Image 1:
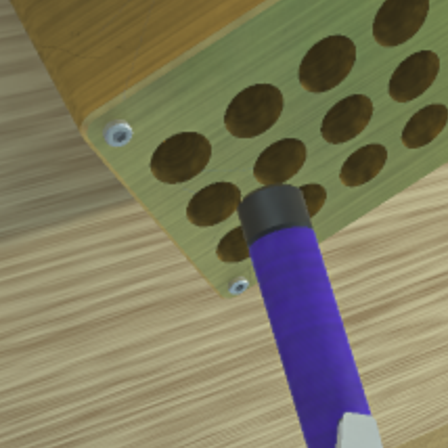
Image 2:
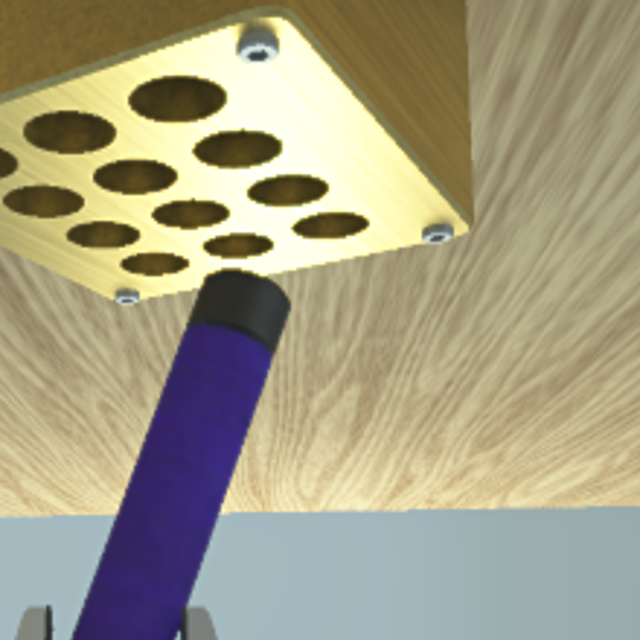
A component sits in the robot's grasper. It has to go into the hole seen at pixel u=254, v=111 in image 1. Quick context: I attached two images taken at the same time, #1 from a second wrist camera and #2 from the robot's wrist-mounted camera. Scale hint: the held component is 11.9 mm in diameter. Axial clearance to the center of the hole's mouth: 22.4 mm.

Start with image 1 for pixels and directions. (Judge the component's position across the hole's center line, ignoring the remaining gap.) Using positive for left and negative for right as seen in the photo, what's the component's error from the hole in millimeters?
+7 mm
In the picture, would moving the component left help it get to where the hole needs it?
No
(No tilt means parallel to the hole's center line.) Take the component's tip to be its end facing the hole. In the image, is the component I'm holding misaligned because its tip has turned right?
Yes
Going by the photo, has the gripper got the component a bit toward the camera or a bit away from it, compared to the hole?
A bit toward the camera, 5 mm.
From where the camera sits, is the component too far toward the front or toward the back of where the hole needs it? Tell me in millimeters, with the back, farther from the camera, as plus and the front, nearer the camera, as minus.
-5 mm
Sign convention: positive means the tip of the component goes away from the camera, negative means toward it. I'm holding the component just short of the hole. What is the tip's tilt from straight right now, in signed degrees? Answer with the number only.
-13
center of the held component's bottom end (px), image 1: (268, 197)
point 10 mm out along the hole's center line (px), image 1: (277, 145)
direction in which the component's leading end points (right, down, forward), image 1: [-0.29, -0.94, 0.16]
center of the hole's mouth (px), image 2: (237, 149)
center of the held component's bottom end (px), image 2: (249, 287)
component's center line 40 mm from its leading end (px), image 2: (144, 578)
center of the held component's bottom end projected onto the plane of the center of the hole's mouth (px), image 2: (246, 121)
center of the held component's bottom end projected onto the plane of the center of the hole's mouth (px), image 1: (214, 115)
